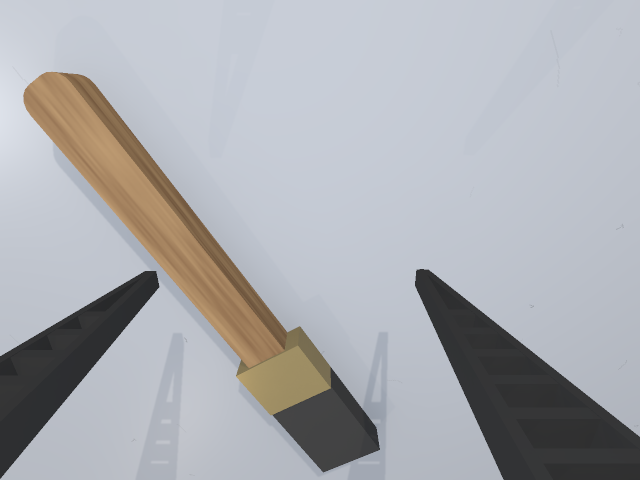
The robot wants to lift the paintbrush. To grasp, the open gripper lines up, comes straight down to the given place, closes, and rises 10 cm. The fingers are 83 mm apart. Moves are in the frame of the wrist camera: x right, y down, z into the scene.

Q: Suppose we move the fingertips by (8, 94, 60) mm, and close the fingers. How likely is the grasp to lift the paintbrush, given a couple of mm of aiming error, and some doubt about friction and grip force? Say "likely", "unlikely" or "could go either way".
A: unlikely
